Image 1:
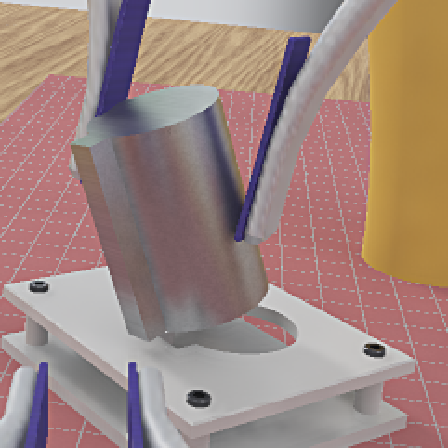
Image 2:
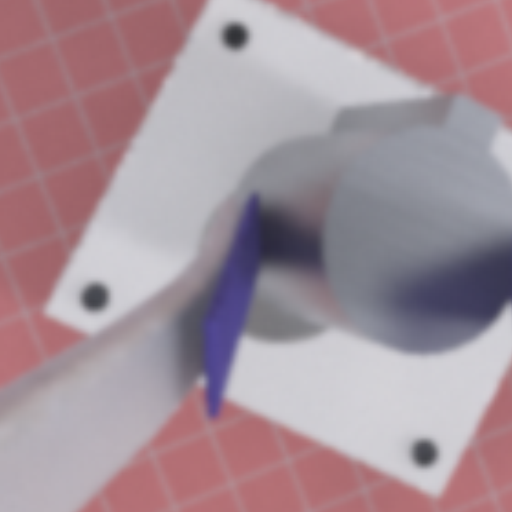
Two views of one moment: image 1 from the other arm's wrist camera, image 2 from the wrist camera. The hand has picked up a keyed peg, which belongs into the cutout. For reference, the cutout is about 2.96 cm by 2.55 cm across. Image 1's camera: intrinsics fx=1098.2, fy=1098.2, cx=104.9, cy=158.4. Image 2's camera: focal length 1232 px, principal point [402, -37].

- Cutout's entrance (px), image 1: [234, 325]
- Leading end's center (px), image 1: [204, 297]
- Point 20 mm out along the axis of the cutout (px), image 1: [243, 231]
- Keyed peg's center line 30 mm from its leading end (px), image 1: [165, 156]
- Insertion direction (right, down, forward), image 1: [-0.06, 0.96, 0.27]
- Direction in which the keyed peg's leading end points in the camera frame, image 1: [0.27, 0.91, 0.30]
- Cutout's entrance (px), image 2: [284, 259]
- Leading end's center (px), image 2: [314, 224]
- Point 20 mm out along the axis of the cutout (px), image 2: [290, 303]
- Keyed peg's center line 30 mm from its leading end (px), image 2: [396, 235]
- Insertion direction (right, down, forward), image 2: [-0.13, -0.05, 0.99]
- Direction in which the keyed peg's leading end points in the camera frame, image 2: [-0.39, 0.15, 0.91]
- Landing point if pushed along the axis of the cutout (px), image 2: [311, 211]
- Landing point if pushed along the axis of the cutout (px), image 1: [201, 332]

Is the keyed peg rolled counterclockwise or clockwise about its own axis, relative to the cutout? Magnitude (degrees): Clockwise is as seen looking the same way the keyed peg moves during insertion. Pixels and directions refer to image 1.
Counterclockwise, 1 deg

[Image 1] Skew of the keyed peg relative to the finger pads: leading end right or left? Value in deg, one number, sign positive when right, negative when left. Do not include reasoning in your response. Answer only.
+23

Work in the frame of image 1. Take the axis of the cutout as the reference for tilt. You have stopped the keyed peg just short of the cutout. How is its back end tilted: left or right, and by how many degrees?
Left, 19°

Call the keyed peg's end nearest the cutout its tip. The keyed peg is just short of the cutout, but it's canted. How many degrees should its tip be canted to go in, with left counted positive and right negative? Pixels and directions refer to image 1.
+19°

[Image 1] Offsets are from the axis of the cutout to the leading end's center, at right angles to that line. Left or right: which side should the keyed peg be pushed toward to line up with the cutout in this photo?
right

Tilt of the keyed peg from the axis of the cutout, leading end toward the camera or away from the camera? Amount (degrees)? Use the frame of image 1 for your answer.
Away, 5 deg

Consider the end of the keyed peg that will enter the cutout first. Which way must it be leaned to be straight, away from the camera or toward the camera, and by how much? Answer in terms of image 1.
Toward the camera, 5°

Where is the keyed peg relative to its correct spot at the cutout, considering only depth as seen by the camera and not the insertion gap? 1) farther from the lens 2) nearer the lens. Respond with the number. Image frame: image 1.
2

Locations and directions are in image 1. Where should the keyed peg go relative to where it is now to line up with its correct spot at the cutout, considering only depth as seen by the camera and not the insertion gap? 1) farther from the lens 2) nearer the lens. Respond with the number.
1
